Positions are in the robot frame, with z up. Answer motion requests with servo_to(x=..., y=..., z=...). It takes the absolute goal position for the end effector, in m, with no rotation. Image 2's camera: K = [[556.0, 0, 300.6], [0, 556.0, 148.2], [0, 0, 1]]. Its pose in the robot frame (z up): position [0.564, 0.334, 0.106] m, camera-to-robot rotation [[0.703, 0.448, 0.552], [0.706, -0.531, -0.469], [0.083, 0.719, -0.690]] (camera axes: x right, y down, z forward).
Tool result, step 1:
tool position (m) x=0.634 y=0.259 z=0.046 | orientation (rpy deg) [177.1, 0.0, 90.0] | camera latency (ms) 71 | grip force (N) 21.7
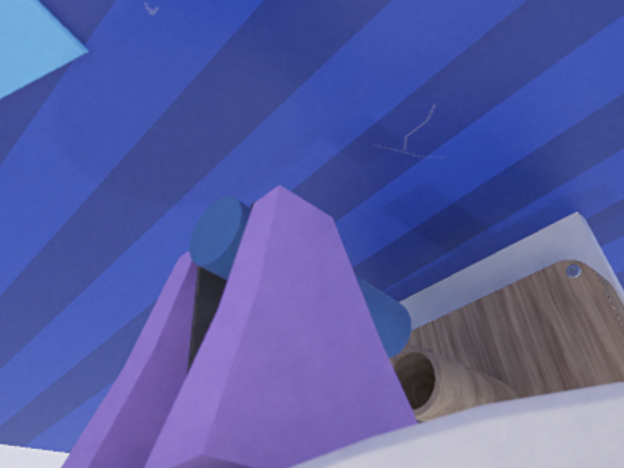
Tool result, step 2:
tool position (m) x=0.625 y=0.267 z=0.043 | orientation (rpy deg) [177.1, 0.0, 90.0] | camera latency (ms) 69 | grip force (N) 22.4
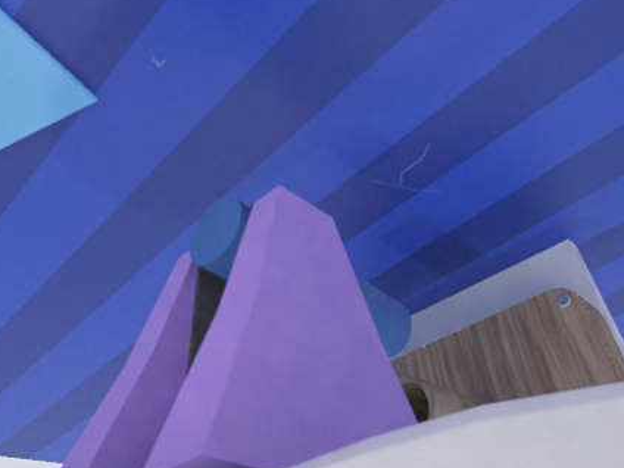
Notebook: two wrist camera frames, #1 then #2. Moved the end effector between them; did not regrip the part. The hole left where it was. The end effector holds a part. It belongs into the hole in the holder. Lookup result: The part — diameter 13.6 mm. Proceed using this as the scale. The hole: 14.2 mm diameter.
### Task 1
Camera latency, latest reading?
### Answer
69 ms
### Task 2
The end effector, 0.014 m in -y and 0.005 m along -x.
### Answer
servo_to(x=0.620, y=0.253, z=0.043)
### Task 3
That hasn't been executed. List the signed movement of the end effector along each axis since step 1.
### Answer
x=-0.009 y=0.008 z=-0.003
